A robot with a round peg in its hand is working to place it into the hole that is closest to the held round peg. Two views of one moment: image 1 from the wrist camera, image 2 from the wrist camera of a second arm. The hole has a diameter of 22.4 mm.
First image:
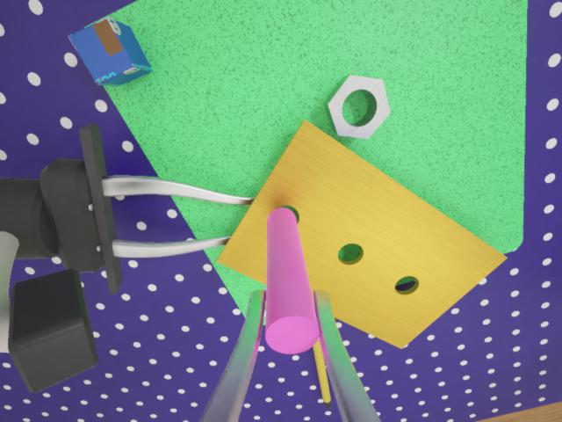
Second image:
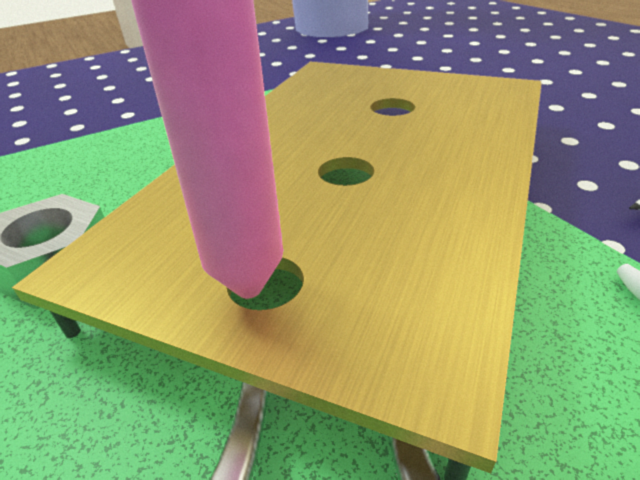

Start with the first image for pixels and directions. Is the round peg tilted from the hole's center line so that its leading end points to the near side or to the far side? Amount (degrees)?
Near side, 1°
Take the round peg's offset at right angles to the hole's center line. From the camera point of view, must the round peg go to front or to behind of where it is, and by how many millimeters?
To behind, 5 mm
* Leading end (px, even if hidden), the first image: (280, 213)
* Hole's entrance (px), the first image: (285, 218)
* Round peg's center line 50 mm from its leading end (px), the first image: (284, 248)
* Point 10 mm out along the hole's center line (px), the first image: (285, 223)
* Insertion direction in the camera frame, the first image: [-0.03, -0.42, 0.91]
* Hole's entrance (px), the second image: (265, 281)
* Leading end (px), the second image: (249, 290)
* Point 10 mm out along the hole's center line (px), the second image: (260, 255)
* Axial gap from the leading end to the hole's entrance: 1 mm
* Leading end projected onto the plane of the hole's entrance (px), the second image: (249, 292)
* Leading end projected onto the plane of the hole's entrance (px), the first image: (280, 212)
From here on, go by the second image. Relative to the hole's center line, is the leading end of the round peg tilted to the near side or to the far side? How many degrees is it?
Near side, 2°
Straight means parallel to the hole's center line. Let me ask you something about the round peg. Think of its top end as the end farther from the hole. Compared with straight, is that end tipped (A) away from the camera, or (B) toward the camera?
A
